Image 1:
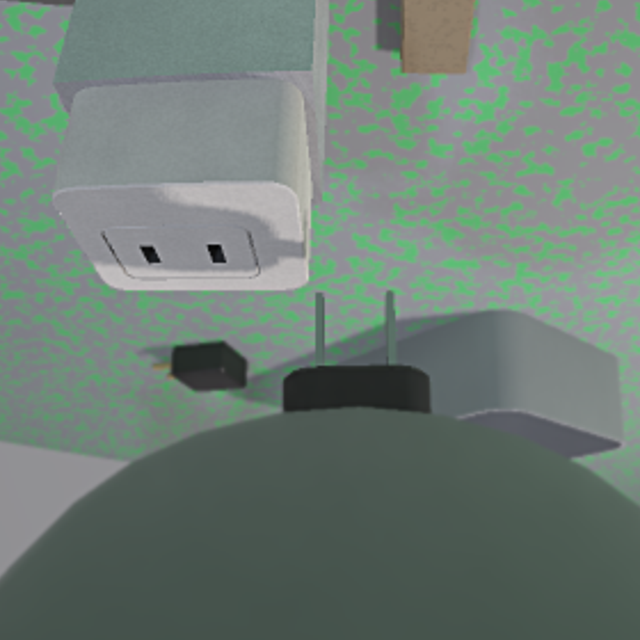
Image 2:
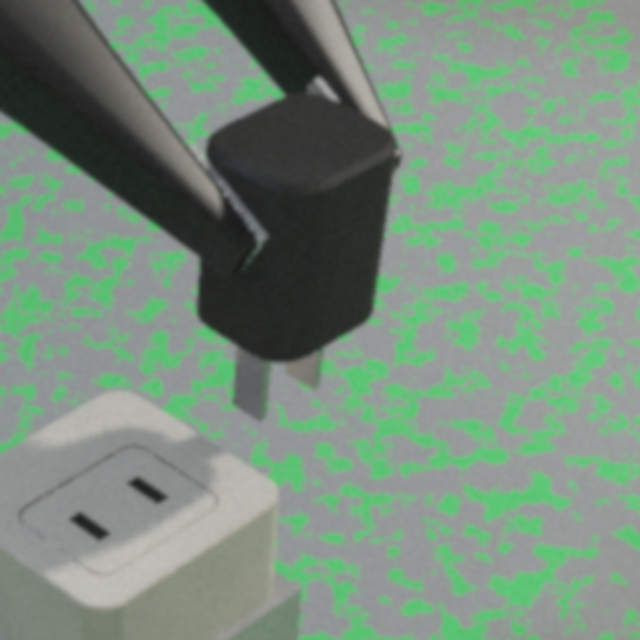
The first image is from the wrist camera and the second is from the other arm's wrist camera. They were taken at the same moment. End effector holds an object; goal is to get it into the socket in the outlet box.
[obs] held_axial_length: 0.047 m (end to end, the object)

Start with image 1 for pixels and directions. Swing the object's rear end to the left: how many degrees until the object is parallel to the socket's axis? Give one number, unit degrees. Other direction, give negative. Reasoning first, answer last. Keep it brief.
Leading end at (354, 297)
10 mm back along its center line: (355, 348)
If it were straight, that would be at (354, 348)
The difference has a component of 1.7 px to the right
At about 5.55 px/mm, that's 1.7 / 5.55 = 0.3 mm
Its rear end leans asin(0.3 / 10) = 2° that way, so its leading end points to the left
Answer: +2
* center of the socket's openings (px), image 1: (183, 254)
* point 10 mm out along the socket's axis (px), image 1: (178, 303)
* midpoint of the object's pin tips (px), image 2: (275, 397)
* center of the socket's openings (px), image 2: (119, 508)
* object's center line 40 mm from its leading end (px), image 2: (297, 182)
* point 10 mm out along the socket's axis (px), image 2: (118, 459)
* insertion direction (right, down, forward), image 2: [0.03, 0.69, 0.72]
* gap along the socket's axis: 7.1 mm
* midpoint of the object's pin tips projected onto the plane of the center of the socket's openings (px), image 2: (273, 431)
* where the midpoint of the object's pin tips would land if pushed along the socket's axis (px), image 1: (355, 262)
